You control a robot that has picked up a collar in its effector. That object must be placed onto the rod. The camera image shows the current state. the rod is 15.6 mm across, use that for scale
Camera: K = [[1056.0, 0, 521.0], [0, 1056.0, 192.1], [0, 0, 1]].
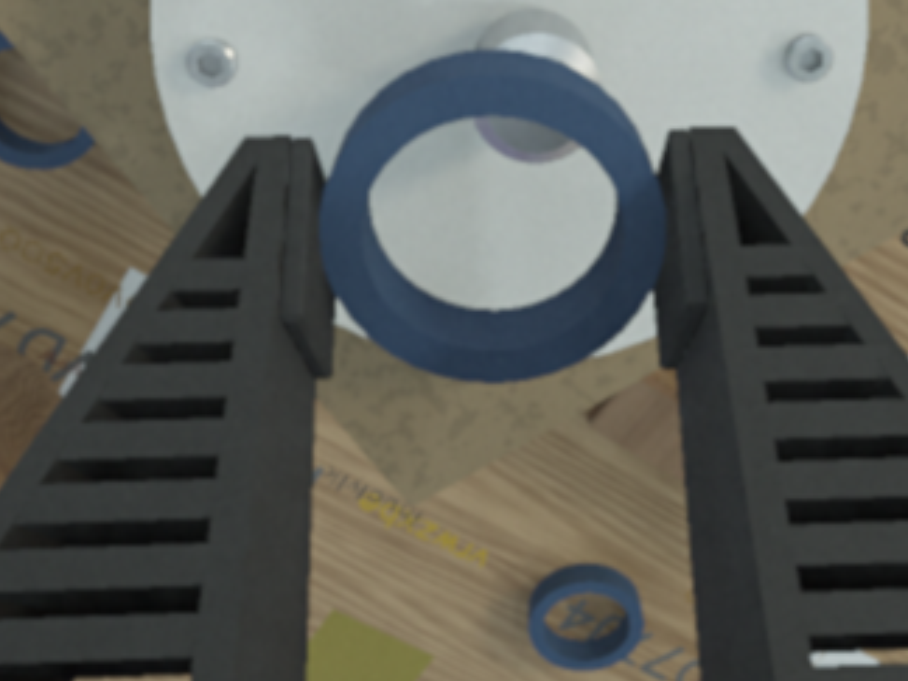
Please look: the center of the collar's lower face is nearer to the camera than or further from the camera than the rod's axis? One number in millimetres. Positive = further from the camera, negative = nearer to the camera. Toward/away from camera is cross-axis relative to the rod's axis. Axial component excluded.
2

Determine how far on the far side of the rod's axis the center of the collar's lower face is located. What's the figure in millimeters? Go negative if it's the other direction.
2

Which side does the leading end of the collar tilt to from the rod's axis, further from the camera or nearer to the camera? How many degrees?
2.9 deg nearer

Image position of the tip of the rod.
(537, 105)

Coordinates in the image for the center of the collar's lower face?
(493, 203)

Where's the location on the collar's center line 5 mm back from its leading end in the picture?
(493, 227)

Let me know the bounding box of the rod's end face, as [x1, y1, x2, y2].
[486, 55, 588, 153]

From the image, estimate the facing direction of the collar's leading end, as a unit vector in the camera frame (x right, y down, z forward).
[-0.02, -0.42, 0.91]

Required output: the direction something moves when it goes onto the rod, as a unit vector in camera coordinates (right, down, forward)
[-0.03, -0.37, 0.93]

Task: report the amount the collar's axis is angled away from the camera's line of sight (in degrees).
25.5

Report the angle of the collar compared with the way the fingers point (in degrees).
38.7

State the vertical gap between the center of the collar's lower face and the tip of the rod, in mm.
24

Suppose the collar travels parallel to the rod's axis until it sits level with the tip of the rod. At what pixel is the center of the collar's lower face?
(492, 122)

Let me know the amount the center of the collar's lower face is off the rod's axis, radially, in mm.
6
